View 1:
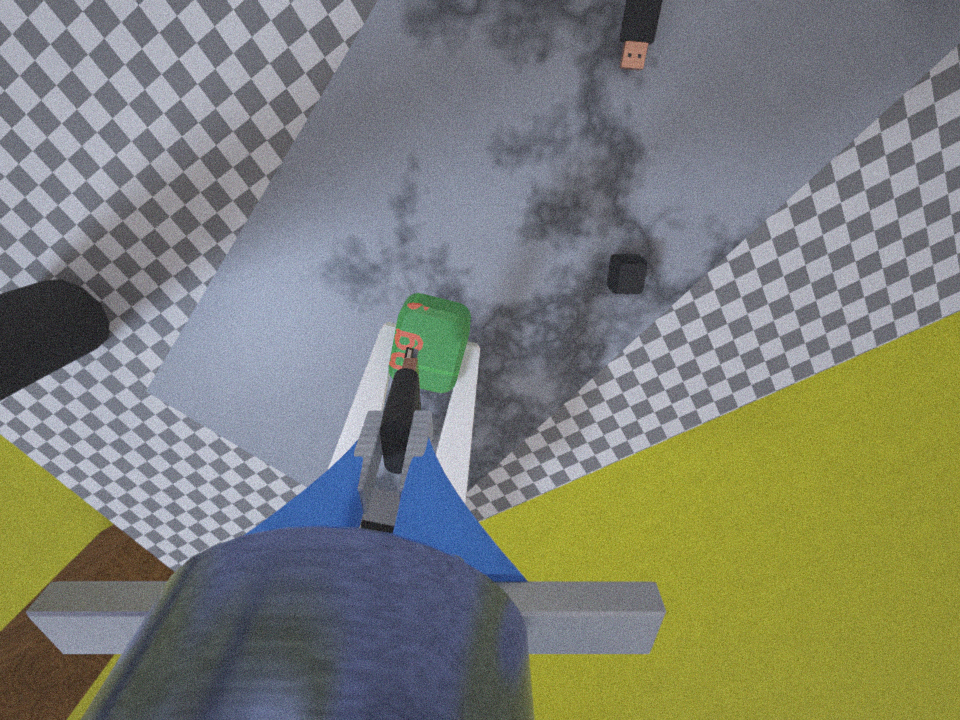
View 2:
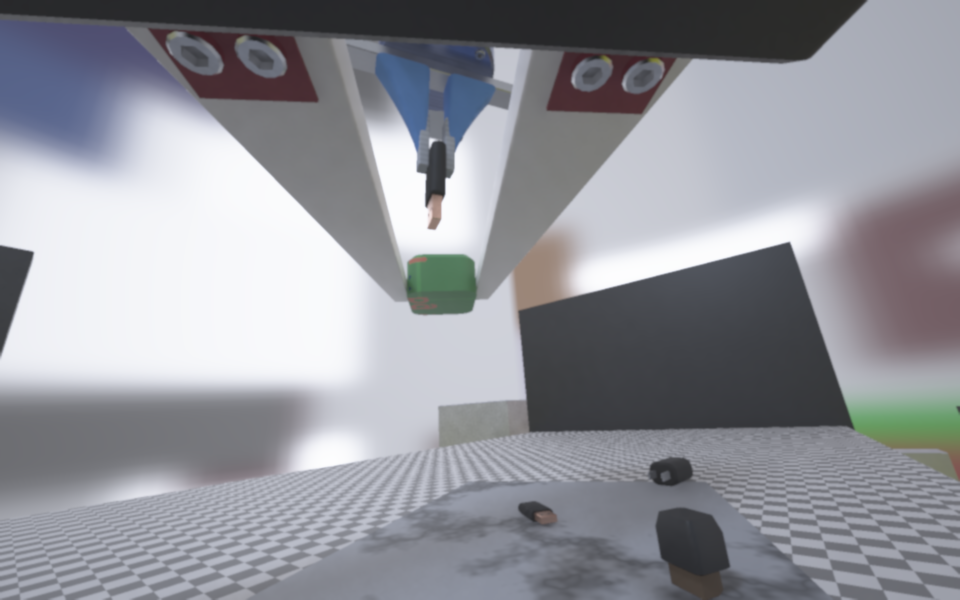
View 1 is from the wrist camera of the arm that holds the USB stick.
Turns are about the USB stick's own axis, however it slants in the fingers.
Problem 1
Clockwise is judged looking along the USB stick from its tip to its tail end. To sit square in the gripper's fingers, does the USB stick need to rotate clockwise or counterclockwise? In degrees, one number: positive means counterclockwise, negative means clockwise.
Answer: 0

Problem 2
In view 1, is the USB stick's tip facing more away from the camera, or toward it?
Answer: Away
